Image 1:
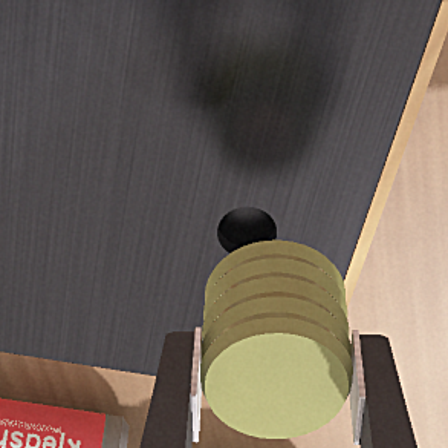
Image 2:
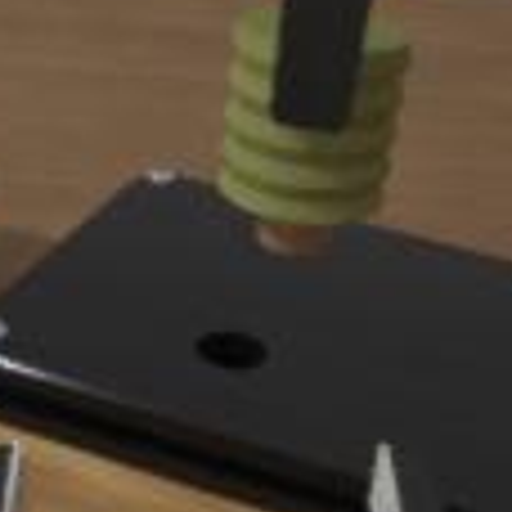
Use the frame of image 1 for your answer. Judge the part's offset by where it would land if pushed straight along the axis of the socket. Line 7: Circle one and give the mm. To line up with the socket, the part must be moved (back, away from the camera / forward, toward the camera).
Back, away from the camera, 6.3 mm
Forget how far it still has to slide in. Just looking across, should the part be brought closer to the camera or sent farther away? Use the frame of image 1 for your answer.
farther away
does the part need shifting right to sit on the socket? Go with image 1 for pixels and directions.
no
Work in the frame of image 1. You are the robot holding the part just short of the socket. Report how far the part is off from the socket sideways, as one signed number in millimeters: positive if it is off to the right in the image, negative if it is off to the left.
+4.6 mm
